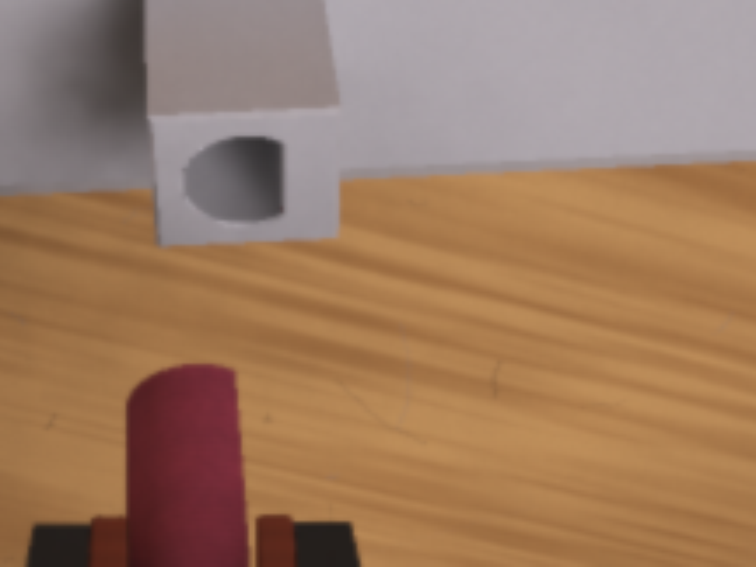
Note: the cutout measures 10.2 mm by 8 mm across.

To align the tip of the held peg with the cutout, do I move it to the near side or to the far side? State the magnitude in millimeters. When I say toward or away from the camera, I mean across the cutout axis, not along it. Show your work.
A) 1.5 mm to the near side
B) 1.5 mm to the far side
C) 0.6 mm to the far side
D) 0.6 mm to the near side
Tip at [195, 407], cutout at [246, 182]
Gap along the axis ≈ 18.9 mm
Pushed straight in, it lands at [186, 198]
Its miss has a component of 12.7 px to the far side
Scale that way ≈ 8.49 px/mm
Offset = 12.7 / 8.49 = 1.5 mm
Answer: A
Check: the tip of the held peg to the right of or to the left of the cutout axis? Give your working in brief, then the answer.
Tip at [195, 407], cutout at [246, 182]
Gap along the axis ≈ 18.9 mm
Pushed straight in, it lands at [186, 198]
Its miss has a component of 60.3 px left
Scale that way ≈ 12.36 px/mm
Offset = 60.3 / 12.36 = 4.9 mm
Answer: Left
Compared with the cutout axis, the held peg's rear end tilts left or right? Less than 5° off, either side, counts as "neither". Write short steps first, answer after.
Tip at [195, 407]
10 mm back along its center line: [202, 544]
If it were straight, that would be at [201, 544]
The difference has a component of 1.4 px right
At about 15.22 px/mm, that's 1.4 / 15.22 = 0.1 mm
Its rear end leans asin(0.1 / 10) = 1° that way, so its tip points left
Answer: neither
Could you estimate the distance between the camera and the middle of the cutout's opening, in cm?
13.2 cm
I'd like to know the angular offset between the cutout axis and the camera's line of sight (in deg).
49
